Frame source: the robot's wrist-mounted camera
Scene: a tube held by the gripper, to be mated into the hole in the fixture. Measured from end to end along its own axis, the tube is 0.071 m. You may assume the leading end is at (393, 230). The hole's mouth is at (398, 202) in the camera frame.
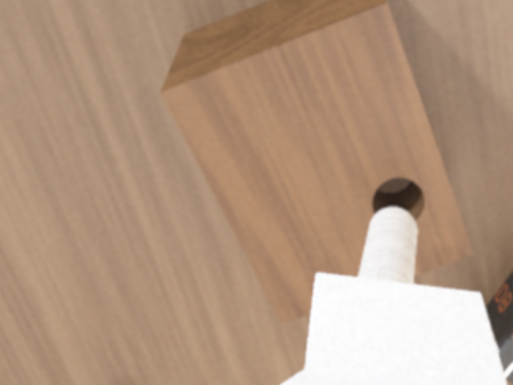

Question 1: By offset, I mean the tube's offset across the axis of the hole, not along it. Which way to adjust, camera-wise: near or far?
Near.
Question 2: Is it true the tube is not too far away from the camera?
No
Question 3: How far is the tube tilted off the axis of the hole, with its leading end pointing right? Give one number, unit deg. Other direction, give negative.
7.0
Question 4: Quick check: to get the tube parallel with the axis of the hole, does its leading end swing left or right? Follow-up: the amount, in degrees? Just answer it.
7.0° left
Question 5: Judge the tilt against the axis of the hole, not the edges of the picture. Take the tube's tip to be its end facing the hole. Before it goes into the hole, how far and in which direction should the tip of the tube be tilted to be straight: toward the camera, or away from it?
7.2° toward the camera
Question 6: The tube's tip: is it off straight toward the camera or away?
Away, by 7.2°.
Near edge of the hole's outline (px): (392, 178)
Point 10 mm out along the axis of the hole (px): (403, 222)
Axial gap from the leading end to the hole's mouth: 11.0 mm
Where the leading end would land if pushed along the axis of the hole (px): (388, 208)
